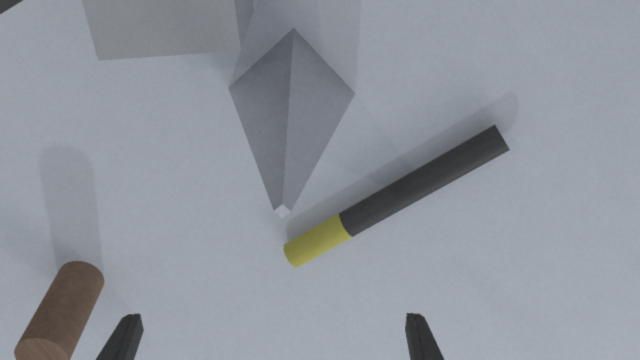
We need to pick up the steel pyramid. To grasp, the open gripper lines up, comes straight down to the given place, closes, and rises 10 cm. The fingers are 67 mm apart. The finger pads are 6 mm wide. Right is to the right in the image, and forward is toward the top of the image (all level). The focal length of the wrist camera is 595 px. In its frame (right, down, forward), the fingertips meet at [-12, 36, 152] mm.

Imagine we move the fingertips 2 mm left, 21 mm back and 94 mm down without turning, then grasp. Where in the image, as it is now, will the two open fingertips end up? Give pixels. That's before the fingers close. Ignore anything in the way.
[202, 192] and [366, 192]

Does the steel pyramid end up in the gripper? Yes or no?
No

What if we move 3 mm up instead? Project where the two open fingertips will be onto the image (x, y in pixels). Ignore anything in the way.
[139, 328] and [407, 328]

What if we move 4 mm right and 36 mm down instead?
[183, 236] and [401, 236]

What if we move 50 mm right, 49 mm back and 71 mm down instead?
[329, 282] and [496, 281]

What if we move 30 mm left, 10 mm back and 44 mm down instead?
[89, 247] and [295, 246]
